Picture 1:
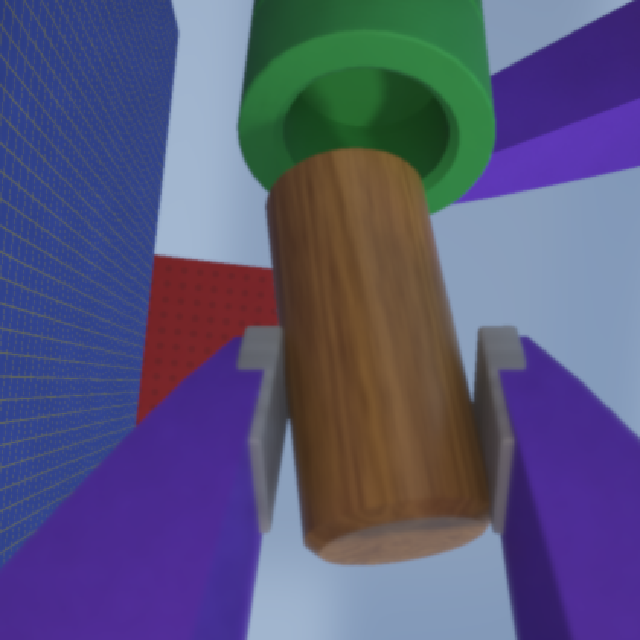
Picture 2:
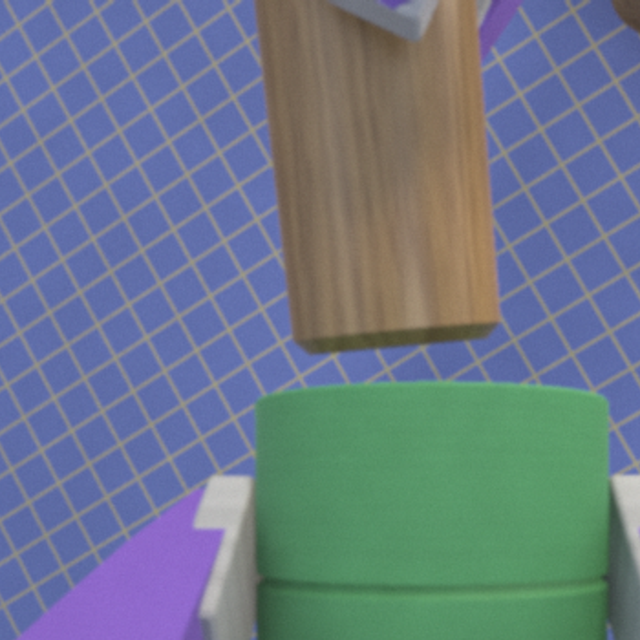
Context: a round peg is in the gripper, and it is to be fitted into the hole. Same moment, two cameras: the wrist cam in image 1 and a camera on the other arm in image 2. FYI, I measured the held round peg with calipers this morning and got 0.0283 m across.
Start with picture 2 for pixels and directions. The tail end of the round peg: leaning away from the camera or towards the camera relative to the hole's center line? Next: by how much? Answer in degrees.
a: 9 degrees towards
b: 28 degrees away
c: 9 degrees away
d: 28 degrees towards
a
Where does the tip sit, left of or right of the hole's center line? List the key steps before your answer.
Tip at (398, 347), hole at (431, 403)
Gap along the axis ≈ 8.0 mm
Pushed straight in, it lands at (398, 406)
Its miss has a component of 33.1 px left
Scale that way ≈ 7.46 px/mm
Offset = 33.1 / 7.46 = 4.4 mm
=> left
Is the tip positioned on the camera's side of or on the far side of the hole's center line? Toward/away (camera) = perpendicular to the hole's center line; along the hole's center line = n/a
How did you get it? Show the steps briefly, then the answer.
Picture 2: tip at (398, 347), hole at (431, 403)
Picture 1: tip at (343, 195), hole at (366, 144)
Let g be the gap along the axis, d the offset away from picture 2's camera, and s the offset to the right in picture 2
s ≈ -4.4 mm
In picture 2 it looks 7.5 mm out along the axis: 0.99 g - 0.1 d = 7.5
In picture 1 it looks -3.9 mm across the axis (right is positive): -1.0 d - 0.04 s = -3.9
Solving: g = 8.0 mm, d = 4.1 mm
=> far side
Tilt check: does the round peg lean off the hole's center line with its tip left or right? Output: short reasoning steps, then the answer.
Tip at (398, 347)
30 mm back along its center line: (376, 114)
If it were straight, that would be at (397, 124)
The difference has a component of 20.6 px left
At about 7.54 px/mm, that's 20.6 / 7.54 = 2.7 mm
Its tail end leans asin(2.7 / 30) = 5° that way, so its tip points right
=> right
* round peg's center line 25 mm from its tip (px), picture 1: (363, 315)
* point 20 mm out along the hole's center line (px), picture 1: (365, 229)
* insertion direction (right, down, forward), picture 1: [0.01, -0.85, 0.52]
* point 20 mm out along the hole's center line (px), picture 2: (431, 250)
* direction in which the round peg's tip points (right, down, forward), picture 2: [0.09, 0.98, 0.18]
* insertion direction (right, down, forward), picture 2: [0.00, 1.00, 0.03]
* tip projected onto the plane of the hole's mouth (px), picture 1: (344, 162)
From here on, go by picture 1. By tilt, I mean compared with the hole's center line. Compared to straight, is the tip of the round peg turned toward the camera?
Yes
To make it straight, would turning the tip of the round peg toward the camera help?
No
